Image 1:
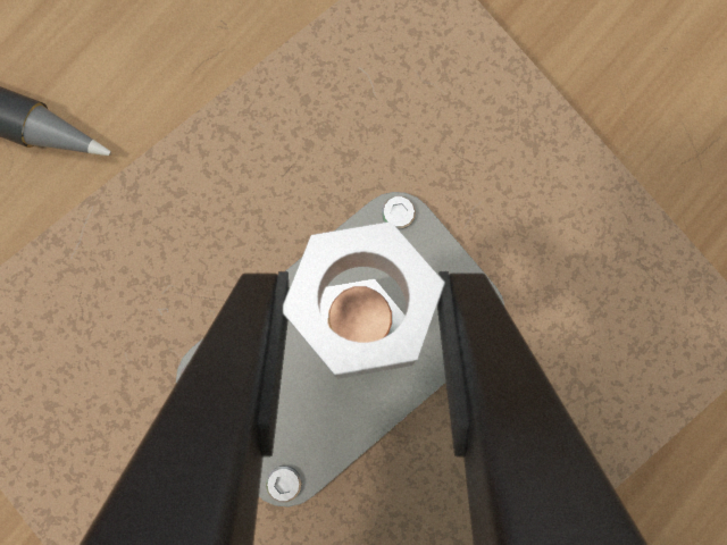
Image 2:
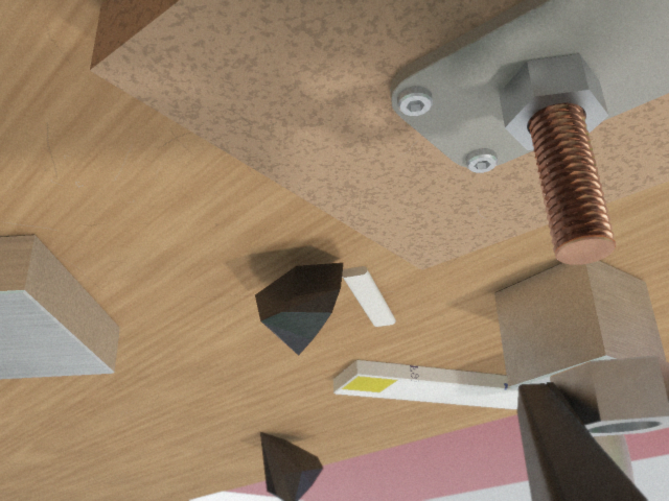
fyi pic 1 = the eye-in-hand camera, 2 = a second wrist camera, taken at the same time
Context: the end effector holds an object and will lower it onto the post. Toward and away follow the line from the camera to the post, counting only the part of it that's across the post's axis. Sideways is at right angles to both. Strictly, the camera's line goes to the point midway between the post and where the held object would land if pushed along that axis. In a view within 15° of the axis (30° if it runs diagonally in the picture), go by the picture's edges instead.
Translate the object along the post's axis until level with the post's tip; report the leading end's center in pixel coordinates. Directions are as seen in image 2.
(585, 252)

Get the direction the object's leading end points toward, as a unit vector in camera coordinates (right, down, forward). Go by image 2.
[-0.05, -0.92, 0.39]

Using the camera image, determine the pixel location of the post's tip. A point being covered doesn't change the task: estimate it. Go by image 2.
(585, 252)

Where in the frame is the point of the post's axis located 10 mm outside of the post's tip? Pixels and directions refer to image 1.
(361, 313)

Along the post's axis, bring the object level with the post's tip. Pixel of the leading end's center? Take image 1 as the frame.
(360, 317)

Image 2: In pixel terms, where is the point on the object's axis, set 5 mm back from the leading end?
(618, 403)

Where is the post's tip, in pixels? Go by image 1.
(360, 317)

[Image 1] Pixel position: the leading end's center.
(363, 308)

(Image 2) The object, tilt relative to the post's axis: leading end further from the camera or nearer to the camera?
Nearer

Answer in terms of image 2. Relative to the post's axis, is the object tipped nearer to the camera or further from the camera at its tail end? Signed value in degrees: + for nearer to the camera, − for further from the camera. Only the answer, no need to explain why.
-5

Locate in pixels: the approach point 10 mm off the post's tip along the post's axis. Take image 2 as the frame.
(597, 308)

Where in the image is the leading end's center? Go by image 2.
(611, 370)
